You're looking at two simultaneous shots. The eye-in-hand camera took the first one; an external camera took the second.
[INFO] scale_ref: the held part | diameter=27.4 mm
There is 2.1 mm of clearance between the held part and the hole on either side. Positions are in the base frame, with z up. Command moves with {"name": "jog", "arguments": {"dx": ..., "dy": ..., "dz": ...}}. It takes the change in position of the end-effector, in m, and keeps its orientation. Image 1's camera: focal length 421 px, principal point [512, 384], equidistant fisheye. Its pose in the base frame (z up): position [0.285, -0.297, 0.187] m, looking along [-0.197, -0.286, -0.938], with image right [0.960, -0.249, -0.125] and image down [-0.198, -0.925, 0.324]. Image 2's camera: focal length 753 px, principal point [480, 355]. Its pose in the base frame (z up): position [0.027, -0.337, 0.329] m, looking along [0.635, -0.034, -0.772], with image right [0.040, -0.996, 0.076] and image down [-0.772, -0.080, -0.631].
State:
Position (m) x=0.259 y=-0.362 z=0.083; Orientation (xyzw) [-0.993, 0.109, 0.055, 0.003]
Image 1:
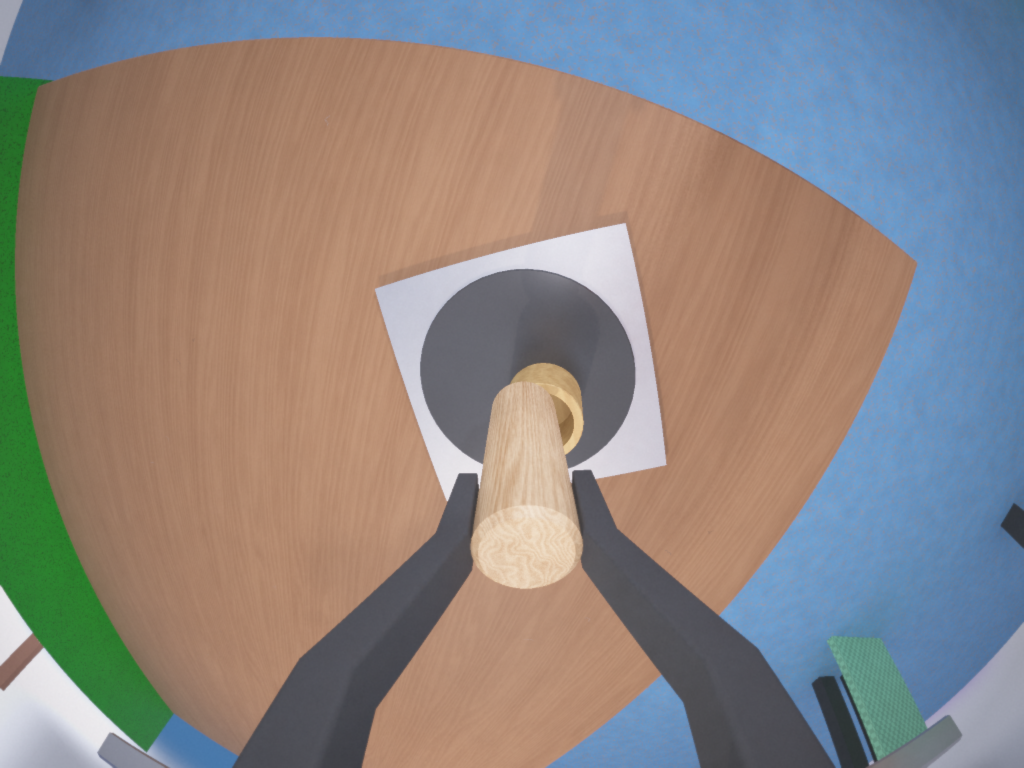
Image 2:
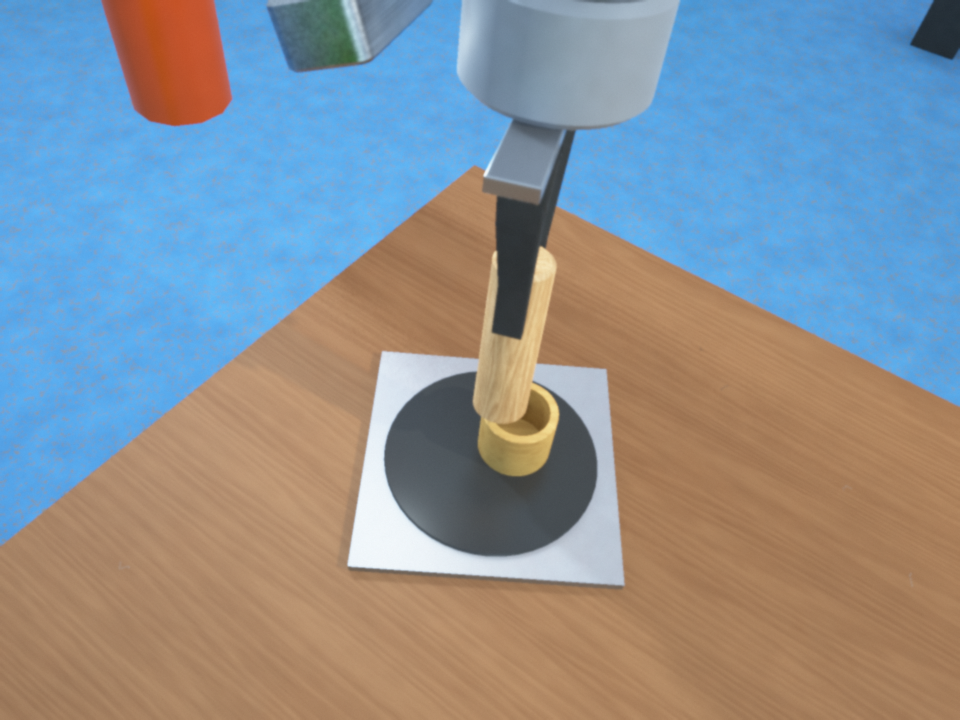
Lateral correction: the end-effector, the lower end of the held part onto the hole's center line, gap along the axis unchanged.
{"name": "jog", "arguments": {"dx": 0.004, "dy": -0.012, "dz": 0.000}}
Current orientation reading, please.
[-0.993, 0.109, 0.055, 0.003]
